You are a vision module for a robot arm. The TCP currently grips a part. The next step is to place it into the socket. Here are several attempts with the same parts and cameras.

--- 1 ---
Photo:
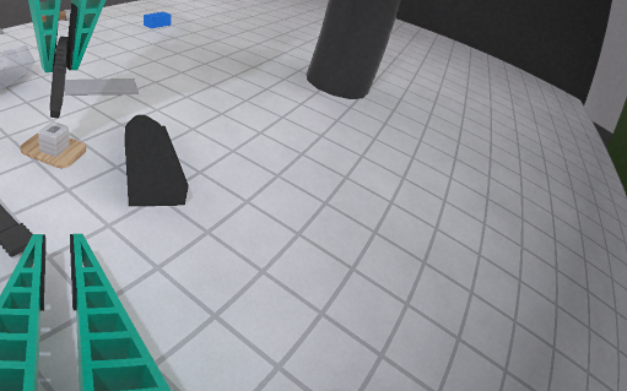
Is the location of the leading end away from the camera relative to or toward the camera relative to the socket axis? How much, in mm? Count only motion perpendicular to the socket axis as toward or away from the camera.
Away, 1.8 mm
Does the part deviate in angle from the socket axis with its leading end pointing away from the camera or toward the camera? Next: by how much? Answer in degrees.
Away, 5°

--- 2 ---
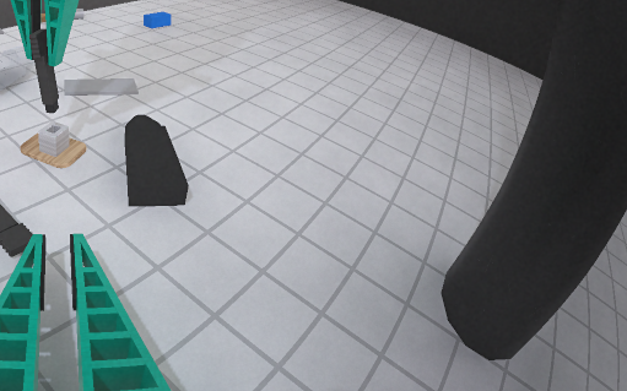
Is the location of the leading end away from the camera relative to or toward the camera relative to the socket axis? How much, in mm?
0.0 mm
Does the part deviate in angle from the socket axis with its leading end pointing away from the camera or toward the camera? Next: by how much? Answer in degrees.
Toward, 6°
